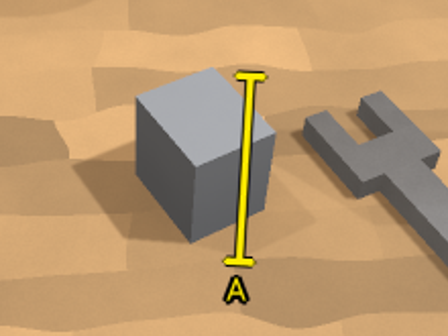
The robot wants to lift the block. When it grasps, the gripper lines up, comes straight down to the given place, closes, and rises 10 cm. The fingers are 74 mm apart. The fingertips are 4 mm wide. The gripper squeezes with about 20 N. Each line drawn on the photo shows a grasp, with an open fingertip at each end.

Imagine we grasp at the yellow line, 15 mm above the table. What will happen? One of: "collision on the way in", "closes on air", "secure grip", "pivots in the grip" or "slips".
slips
